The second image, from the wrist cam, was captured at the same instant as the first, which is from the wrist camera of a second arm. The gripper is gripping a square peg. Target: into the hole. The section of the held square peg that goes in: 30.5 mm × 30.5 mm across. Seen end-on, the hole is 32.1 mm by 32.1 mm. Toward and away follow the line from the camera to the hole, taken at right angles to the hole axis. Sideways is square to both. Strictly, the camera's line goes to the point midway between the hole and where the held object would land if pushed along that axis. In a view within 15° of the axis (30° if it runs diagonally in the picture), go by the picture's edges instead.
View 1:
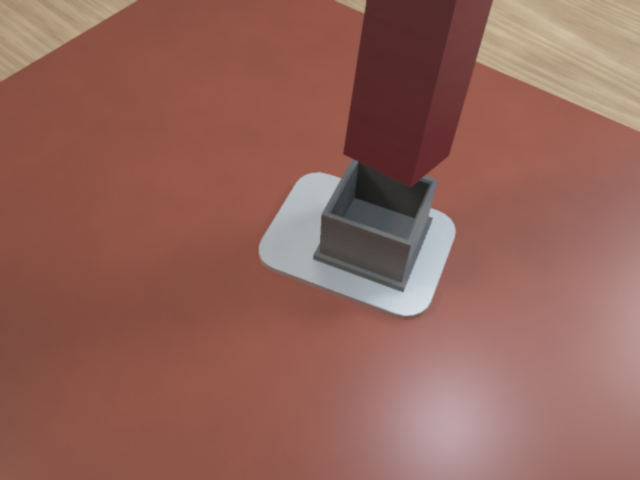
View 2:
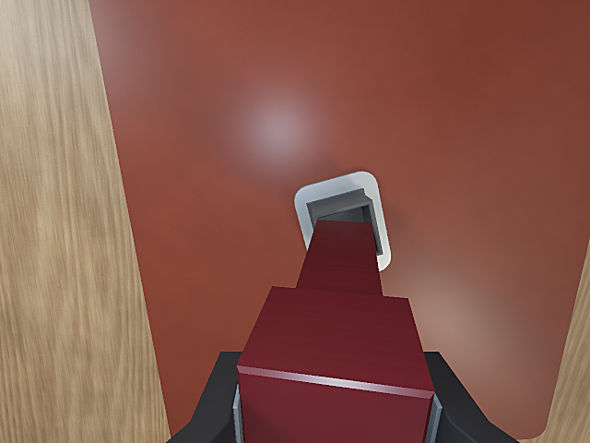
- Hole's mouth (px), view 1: x=381, y=196
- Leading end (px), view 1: x=396, y=155
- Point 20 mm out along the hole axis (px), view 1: x=387, y=162
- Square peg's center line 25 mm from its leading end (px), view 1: x=409, y=97
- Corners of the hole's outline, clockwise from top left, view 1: x=358, y=159, x=430, y=182, x=406, y=238, x=330, y=211
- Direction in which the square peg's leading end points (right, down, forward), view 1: [-0.10, 0.76, 0.64]
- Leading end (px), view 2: x=342, y=245
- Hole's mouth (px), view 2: x=349, y=235
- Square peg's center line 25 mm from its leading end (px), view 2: x=341, y=266
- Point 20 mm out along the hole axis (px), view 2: x=356, y=246
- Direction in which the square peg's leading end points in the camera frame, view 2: [0.17, -0.34, 0.93]
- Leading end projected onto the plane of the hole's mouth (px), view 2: x=337, y=236
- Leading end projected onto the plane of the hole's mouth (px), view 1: x=391, y=185
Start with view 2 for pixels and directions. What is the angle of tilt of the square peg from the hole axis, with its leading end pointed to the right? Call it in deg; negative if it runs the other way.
13
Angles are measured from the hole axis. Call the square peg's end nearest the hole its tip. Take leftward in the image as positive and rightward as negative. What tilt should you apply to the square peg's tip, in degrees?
13°
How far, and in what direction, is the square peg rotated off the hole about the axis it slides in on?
15 degrees clockwise
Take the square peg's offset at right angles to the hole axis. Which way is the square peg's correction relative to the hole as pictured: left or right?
Right
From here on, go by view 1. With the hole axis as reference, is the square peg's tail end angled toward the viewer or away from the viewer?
Away
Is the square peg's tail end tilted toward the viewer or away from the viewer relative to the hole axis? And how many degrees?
13° away
